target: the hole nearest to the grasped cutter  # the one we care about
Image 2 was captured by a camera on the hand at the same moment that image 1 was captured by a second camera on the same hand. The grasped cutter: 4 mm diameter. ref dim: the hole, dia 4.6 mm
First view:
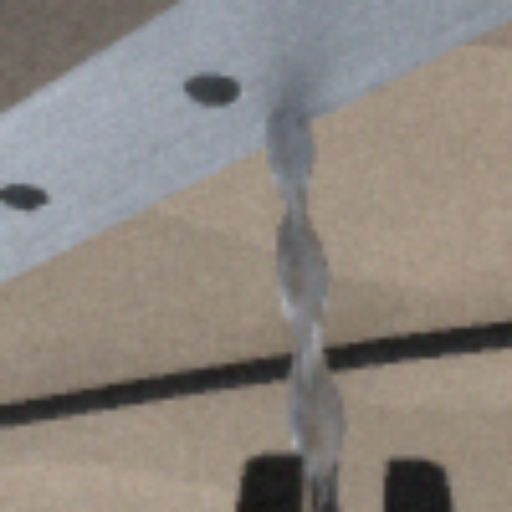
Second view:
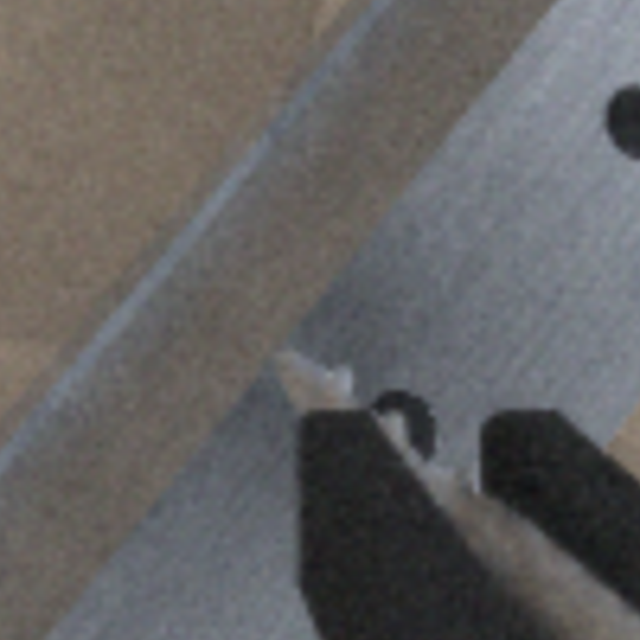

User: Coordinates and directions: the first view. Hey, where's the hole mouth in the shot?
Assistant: (212, 91)
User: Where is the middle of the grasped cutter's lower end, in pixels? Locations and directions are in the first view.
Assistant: (288, 119)
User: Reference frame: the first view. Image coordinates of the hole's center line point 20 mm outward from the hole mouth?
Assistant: (191, 351)
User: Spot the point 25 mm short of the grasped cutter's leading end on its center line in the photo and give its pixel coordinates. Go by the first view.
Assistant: (320, 459)
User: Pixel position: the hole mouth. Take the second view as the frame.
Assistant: (402, 432)
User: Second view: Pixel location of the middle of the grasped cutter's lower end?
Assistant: (305, 374)
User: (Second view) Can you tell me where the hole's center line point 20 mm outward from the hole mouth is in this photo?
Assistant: (575, 552)
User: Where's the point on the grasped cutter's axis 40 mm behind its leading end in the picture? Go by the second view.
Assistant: (572, 622)
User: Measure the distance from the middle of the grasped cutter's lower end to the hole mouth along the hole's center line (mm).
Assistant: 0.4 mm
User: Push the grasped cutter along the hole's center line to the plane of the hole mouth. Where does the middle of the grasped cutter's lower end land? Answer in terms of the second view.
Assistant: (303, 373)
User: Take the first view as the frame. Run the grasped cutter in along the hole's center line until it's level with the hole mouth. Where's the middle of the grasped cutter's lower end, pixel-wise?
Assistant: (288, 115)
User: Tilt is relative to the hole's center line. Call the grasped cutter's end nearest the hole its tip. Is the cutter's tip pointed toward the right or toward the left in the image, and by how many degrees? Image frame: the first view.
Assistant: Toward the left, 7°
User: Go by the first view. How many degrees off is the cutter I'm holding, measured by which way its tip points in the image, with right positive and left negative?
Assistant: -7°
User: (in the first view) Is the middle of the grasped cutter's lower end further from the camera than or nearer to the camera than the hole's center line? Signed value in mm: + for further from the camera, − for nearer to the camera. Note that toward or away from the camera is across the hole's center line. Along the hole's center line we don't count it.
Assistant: 2.9
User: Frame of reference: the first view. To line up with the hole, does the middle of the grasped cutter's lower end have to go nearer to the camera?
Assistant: yes
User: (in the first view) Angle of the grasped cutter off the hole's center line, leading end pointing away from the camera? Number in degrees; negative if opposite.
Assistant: -1
